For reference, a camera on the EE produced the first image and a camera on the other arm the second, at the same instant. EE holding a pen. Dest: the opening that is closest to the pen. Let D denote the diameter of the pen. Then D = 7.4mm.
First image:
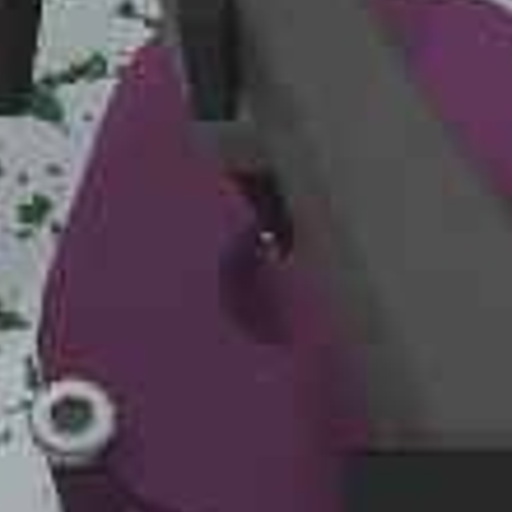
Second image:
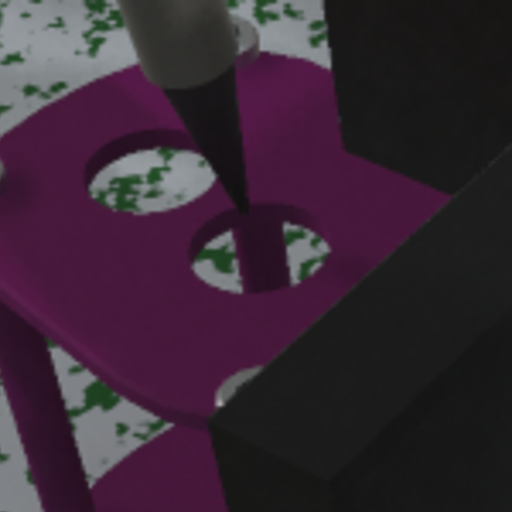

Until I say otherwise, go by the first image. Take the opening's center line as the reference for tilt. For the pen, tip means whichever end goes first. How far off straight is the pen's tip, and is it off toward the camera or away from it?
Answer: 4°, toward the camera

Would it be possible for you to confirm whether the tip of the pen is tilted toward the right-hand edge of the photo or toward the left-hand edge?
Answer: It is tilted toward the right-hand edge.

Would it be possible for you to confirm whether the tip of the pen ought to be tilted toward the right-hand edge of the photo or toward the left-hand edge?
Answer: It ought to be tilted toward the left-hand edge.
